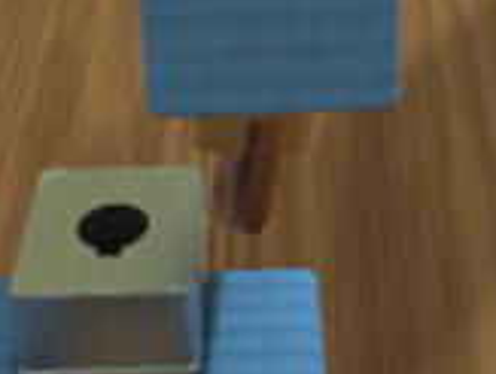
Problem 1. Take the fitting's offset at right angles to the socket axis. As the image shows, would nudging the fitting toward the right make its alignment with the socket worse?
Yes

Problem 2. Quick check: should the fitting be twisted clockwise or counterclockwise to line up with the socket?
clockwise

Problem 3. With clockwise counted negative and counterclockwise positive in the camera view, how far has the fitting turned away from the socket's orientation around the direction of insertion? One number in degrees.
+16°

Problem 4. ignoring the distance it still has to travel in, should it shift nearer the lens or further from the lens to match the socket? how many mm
further from the lens, 1 mm

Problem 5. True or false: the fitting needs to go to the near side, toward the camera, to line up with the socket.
False

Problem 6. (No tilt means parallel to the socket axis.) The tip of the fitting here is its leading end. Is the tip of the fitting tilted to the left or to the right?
The tip is tilted to the left.

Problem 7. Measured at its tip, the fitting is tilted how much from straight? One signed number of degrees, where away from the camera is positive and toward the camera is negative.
-10°

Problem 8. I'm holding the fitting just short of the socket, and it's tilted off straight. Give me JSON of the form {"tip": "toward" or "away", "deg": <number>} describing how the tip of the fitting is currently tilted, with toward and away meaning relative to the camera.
{"tip": "toward", "deg": 10}
